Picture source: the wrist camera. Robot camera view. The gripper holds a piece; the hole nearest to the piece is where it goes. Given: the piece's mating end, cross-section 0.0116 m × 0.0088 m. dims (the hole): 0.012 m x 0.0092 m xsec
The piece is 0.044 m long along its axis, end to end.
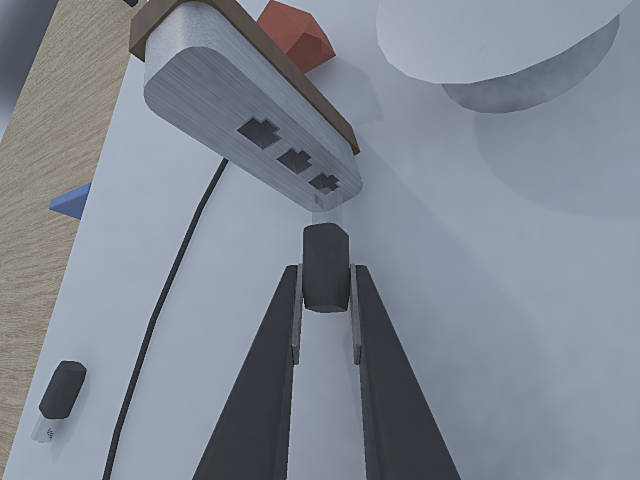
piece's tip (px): (326, 194)
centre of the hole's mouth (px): (323, 184)
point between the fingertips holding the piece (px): (326, 273)
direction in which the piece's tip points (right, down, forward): [0.00, -0.94, 0.33]
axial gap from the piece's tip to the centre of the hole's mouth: 5.1 mm
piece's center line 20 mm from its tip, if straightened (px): (338, 239)
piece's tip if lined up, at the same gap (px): (326, 194)
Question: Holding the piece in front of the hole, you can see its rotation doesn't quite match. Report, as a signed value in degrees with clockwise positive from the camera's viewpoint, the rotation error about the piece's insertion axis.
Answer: +9.9 degrees
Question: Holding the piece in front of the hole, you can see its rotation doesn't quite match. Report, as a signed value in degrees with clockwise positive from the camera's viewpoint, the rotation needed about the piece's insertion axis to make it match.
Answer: -9.9 degrees
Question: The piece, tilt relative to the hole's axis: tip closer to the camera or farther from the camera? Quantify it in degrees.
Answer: 8.9° closer
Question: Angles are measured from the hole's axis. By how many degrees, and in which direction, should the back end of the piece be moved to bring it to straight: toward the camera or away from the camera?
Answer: 8.9°, toward the camera
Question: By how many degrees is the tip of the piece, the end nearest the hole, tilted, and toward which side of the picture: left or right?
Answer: 13.3° to the right
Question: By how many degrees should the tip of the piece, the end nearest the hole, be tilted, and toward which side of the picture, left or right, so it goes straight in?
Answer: 13.3° to the left
